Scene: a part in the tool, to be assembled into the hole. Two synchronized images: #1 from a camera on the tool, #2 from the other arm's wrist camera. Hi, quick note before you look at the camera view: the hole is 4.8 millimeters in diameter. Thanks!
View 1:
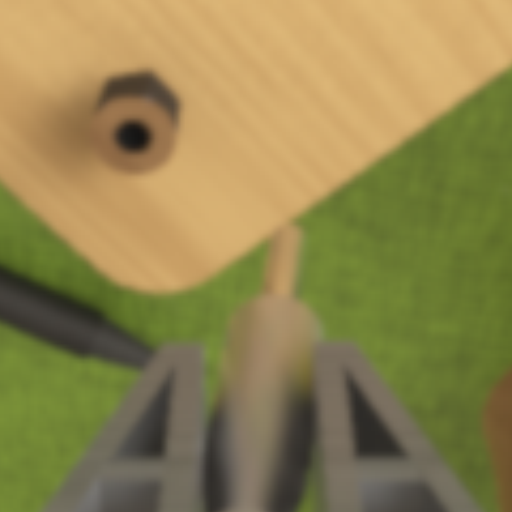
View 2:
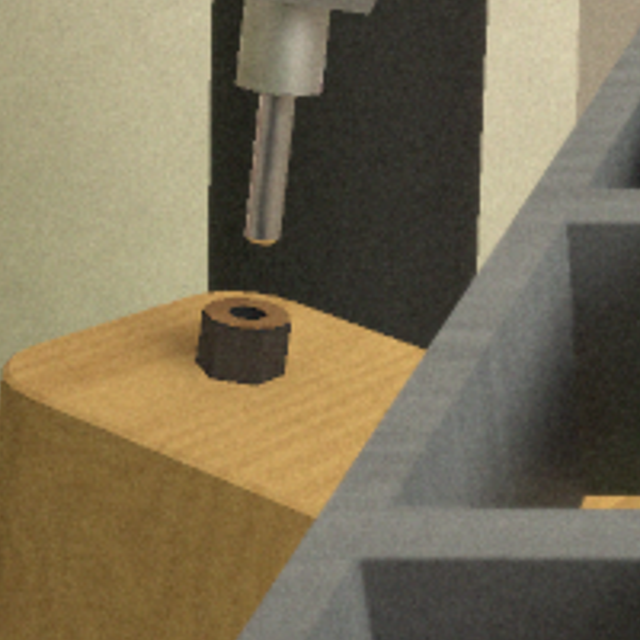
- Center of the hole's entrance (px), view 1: x=133, y=136
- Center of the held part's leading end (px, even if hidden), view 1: x=289, y=236
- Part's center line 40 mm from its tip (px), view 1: x=253, y=485
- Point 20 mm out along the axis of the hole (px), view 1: x=119, y=226
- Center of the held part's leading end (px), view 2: x=261, y=241
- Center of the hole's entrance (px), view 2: x=247, y=313
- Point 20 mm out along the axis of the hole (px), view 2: x=269, y=160
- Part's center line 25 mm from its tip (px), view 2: x=285, y=27
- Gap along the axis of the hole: 16 mm
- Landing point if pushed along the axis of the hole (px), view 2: x=243, y=370
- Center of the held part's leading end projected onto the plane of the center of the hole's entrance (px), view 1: x=286, y=165
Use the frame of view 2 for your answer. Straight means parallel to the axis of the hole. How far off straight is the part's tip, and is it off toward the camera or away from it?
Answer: 6°, toward the camera
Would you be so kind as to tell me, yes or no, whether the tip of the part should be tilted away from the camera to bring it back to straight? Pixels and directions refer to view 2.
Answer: Yes
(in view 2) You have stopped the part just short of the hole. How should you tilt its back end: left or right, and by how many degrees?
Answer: Right, 2°
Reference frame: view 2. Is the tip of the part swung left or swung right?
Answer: It's swung right.
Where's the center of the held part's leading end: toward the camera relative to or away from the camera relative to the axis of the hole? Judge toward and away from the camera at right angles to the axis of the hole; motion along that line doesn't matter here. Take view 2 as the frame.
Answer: Toward
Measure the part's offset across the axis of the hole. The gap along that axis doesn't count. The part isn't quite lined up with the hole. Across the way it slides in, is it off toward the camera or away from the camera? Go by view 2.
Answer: toward
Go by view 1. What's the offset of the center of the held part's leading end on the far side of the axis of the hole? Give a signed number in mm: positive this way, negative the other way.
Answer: 3
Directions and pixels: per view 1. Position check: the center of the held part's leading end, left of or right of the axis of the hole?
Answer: Right
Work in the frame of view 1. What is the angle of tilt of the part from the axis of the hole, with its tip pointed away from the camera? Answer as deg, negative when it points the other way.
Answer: -1
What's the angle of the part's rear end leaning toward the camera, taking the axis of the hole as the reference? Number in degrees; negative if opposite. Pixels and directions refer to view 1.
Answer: -1
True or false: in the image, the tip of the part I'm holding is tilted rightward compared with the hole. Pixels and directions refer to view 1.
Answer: True
